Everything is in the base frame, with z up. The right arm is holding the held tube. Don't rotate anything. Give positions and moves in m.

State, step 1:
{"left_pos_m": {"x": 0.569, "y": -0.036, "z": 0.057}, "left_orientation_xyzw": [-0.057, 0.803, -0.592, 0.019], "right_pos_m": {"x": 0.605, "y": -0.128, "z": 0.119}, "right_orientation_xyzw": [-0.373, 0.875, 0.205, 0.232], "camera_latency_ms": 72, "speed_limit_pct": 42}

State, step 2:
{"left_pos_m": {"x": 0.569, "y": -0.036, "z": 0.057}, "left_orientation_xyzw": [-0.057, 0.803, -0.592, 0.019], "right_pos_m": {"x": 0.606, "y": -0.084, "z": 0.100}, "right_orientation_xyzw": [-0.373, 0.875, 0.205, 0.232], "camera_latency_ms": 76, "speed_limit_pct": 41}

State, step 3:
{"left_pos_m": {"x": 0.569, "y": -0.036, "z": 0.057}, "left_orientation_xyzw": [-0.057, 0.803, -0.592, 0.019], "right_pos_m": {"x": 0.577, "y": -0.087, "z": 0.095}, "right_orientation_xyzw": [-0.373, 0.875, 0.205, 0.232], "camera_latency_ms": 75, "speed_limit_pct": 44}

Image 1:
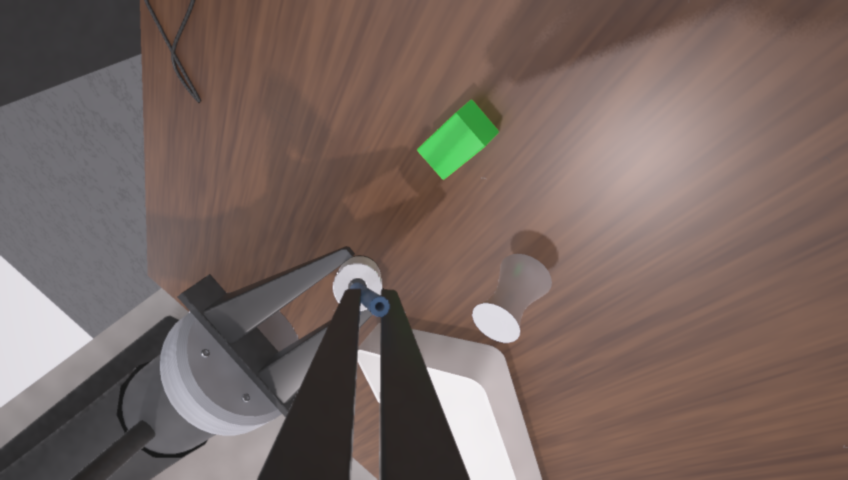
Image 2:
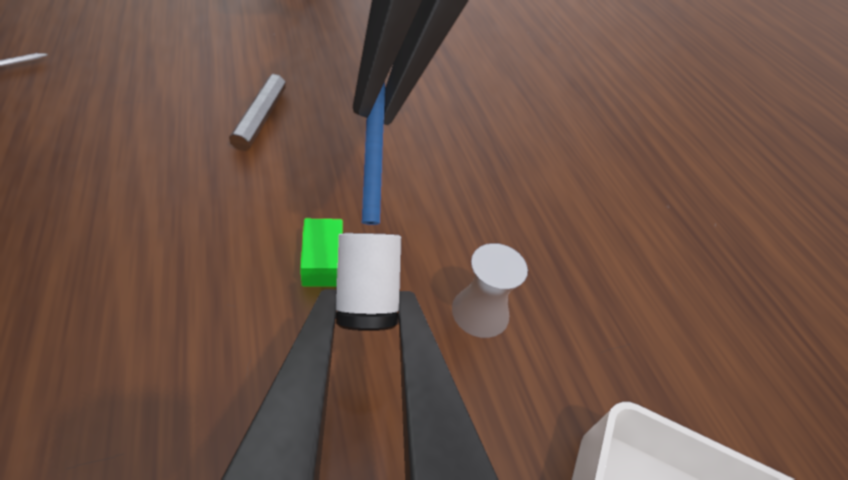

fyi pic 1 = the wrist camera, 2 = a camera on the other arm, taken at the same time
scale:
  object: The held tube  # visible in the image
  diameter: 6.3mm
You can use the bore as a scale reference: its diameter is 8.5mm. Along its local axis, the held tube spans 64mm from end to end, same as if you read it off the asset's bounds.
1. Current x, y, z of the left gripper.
{"x": 0.569, "y": -0.036, "z": 0.057}
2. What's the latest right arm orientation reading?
[-0.373, 0.875, 0.205, 0.232]
